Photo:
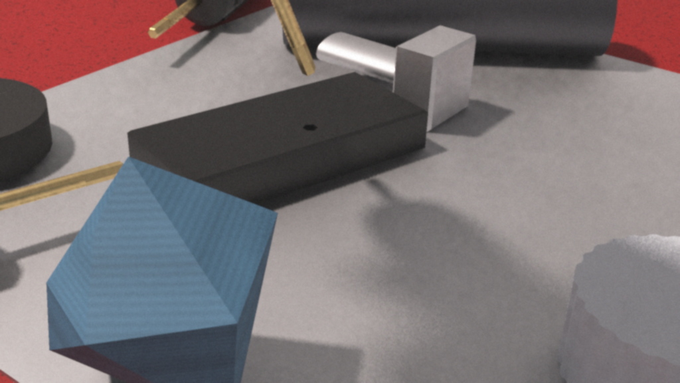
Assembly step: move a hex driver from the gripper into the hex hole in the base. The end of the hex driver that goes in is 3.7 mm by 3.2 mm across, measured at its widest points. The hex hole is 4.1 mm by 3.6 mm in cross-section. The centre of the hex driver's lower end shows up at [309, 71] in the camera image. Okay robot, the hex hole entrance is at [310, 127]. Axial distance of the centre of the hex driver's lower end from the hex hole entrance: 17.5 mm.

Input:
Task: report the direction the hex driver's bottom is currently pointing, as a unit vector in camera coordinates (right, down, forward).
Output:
[0.26, 0.59, 0.77]

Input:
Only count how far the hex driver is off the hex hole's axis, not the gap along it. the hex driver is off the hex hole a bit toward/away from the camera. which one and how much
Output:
toward, 3.5 mm

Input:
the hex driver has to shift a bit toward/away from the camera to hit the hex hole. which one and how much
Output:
away, 3.5 mm

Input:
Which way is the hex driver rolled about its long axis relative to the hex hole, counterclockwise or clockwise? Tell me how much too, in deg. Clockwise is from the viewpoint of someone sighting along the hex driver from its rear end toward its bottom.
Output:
Unclear from this view: somewhere between 15° clockwise and 16° counterclockwise. I'd look again from closer, or from another side.

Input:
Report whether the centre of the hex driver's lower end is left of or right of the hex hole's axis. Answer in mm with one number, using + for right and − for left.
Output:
-0.5

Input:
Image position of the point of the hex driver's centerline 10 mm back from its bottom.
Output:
[297, 42]

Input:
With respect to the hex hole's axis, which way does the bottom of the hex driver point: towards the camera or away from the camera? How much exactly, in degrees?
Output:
22° away

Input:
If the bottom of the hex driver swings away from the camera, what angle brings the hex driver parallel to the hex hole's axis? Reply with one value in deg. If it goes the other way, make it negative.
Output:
-22

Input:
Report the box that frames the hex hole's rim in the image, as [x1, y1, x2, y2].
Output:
[302, 124, 317, 130]

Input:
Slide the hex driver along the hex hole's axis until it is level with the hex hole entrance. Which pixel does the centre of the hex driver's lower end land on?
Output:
[308, 133]

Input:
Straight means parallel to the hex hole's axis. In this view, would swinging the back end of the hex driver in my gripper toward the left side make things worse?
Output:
Yes

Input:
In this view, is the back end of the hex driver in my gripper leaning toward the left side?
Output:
Yes
